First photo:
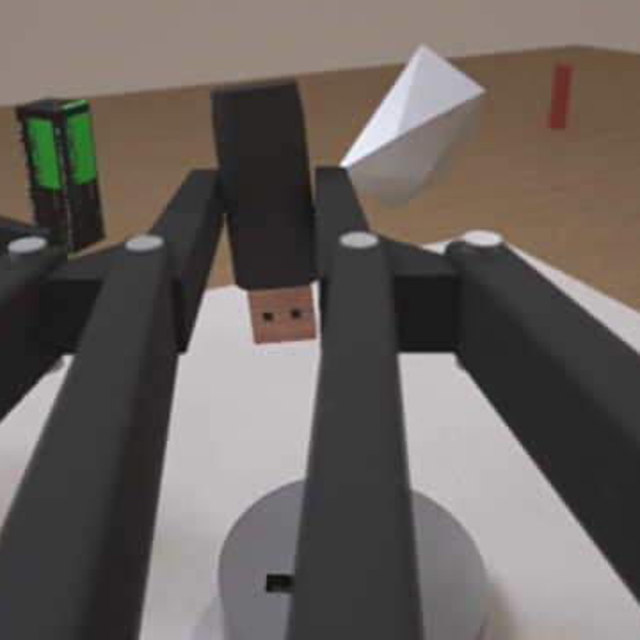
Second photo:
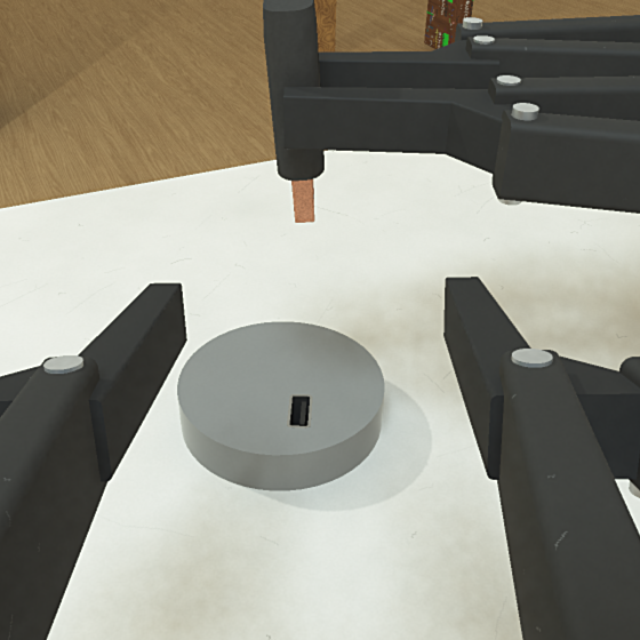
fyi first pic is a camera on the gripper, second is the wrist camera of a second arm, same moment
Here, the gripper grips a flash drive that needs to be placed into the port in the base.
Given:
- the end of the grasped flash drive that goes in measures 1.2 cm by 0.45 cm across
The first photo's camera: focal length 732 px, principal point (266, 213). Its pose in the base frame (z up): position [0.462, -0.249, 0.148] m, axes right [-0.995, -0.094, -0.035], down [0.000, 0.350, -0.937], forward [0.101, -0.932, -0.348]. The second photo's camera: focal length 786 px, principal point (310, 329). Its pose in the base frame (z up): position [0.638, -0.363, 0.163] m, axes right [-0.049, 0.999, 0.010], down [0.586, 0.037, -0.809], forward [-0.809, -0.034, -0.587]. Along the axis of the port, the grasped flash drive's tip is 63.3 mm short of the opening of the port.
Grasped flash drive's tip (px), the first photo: (285, 337)
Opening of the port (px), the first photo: (293, 584)
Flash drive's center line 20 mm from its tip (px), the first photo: (273, 238)
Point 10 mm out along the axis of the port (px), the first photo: (292, 549)
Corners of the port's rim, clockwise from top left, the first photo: (266, 573), (322, 576), (321, 595), (264, 592)
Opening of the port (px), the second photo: (299, 410)
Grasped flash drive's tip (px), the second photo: (305, 208)
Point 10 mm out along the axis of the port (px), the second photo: (300, 383)
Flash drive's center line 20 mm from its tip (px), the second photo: (298, 130)
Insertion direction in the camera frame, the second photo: [-0.01, 0.81, 0.59]
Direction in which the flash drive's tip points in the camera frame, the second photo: [0.06, 0.75, 0.66]
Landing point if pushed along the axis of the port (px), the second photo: (303, 410)
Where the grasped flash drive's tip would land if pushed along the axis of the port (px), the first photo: (293, 588)
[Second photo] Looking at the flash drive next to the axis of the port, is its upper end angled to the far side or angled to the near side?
Near side
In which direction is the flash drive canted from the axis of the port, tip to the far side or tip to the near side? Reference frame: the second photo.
Far side
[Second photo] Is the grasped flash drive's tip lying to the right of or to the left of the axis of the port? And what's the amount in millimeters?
1.0 mm right
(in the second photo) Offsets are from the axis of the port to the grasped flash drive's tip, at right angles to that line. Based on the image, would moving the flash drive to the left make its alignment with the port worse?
No
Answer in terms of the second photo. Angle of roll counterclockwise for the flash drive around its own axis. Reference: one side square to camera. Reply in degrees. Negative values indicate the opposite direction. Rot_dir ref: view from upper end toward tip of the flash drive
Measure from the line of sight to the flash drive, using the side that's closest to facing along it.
-3
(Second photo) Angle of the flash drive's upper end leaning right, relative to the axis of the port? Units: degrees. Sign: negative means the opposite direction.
-4
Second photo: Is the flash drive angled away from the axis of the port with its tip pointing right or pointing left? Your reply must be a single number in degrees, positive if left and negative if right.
-4
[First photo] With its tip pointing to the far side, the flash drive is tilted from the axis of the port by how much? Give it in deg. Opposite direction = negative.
-4
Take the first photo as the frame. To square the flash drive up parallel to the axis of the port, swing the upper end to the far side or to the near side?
Near side
